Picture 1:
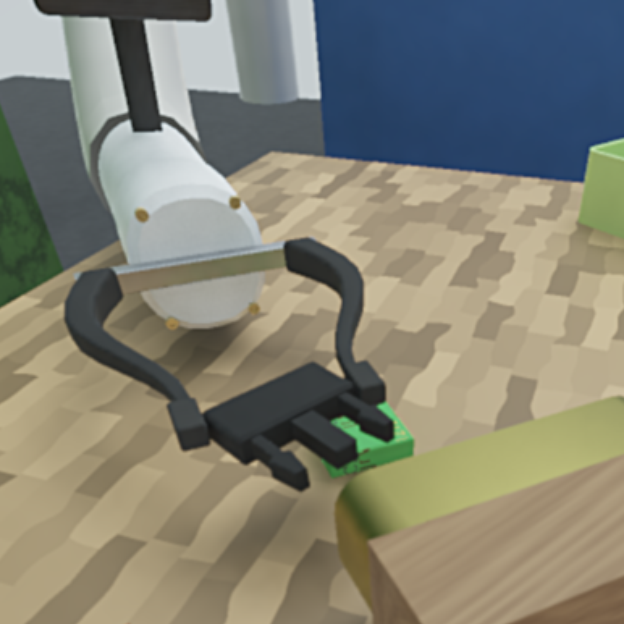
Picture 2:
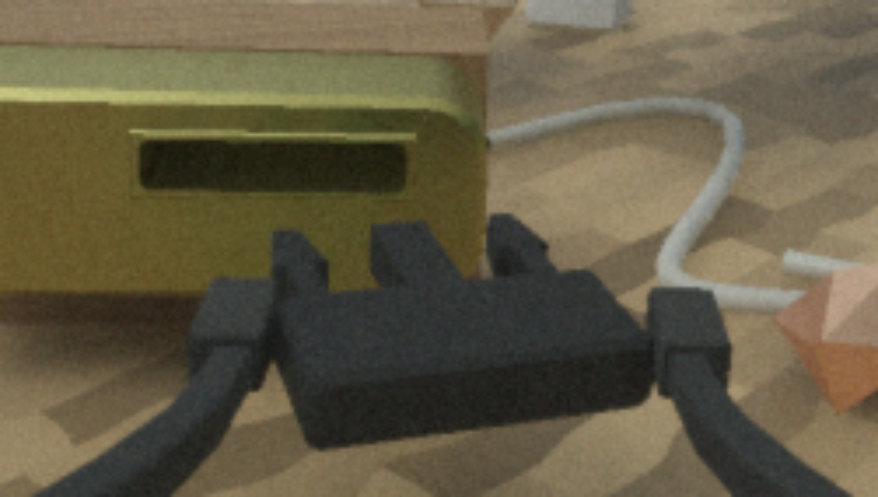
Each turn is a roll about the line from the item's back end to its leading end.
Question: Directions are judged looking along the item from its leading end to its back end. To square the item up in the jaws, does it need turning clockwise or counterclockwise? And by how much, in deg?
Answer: 2° clockwise
